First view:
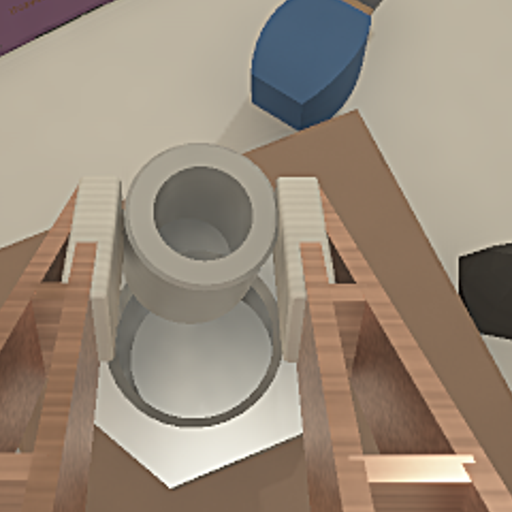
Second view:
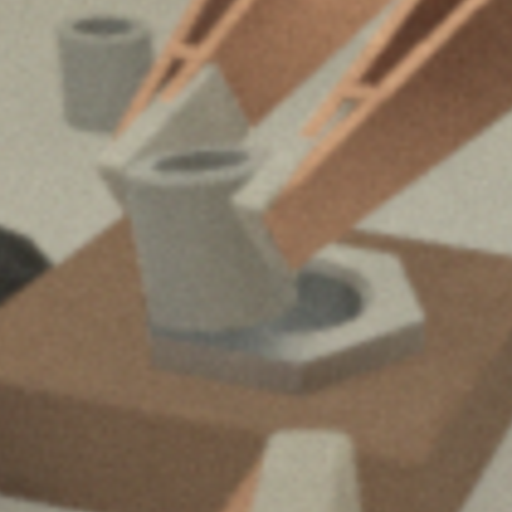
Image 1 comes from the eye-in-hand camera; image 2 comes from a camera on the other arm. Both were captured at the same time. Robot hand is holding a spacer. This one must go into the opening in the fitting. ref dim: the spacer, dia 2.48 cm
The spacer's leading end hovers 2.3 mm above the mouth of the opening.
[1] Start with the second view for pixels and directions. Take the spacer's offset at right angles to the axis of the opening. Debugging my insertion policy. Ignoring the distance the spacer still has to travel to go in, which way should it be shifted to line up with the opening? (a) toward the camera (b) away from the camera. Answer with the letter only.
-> b
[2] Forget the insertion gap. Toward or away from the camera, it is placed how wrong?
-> Too much toward the camera
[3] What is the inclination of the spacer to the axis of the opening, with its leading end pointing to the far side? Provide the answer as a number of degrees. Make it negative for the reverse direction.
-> -9
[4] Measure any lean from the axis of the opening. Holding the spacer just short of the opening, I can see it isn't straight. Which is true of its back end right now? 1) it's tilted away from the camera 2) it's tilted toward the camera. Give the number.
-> 1
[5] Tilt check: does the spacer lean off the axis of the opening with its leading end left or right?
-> right
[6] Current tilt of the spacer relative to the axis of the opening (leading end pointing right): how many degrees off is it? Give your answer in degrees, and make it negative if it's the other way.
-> 6
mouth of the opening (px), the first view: (193, 335)
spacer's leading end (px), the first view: (188, 258)
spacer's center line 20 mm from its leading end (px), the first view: (200, 222)
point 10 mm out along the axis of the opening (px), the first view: (188, 322)
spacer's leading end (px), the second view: (224, 307)
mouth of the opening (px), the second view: (280, 293)
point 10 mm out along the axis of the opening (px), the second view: (279, 240)
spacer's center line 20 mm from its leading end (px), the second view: (205, 191)
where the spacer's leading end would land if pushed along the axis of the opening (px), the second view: (224, 320)
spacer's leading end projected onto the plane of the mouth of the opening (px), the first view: (190, 262)
